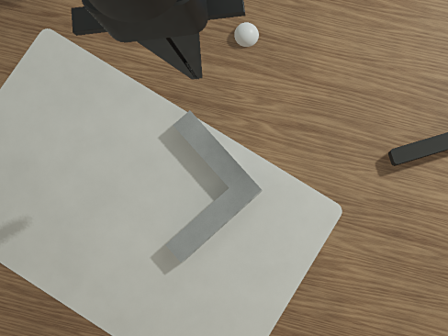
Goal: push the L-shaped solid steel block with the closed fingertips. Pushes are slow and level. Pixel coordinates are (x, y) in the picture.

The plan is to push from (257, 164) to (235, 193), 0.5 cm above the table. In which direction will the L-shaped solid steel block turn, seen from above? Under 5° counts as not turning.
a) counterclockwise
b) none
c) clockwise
c
